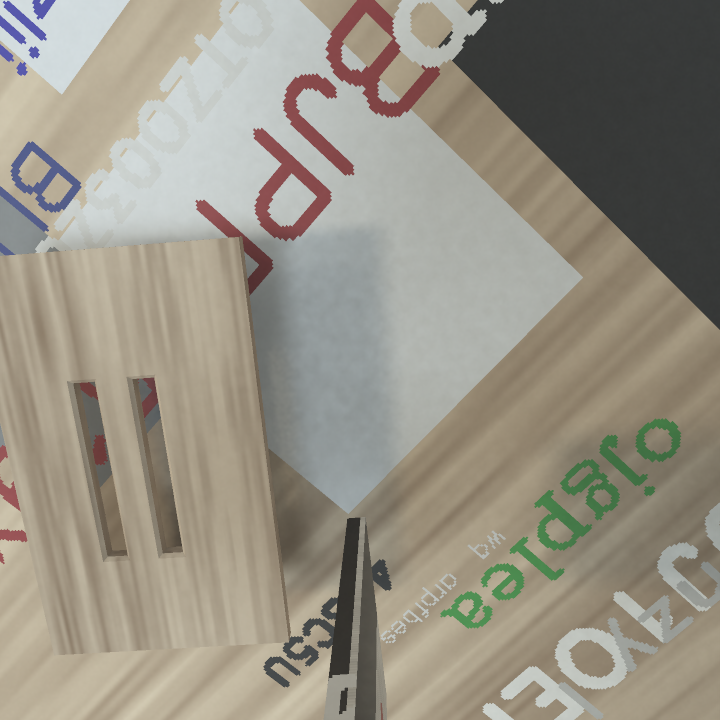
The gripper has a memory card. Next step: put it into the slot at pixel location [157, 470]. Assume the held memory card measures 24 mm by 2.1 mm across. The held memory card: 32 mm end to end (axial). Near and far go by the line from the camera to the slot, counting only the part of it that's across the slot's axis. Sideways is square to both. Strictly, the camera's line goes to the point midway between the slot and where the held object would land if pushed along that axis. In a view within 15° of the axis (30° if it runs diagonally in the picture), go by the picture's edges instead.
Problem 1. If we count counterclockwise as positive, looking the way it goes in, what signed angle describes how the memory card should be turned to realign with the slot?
-2°

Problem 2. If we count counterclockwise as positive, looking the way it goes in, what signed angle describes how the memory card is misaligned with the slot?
2°

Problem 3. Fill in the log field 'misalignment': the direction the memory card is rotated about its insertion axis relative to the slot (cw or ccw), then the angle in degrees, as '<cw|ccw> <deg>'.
ccw 2

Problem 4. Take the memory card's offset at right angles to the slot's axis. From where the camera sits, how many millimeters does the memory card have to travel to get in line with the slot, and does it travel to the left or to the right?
30 mm, to the left

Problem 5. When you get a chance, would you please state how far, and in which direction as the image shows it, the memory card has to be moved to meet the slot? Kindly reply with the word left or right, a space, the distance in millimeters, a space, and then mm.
left 30 mm

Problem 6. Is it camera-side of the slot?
No.

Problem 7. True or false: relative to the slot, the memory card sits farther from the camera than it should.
True
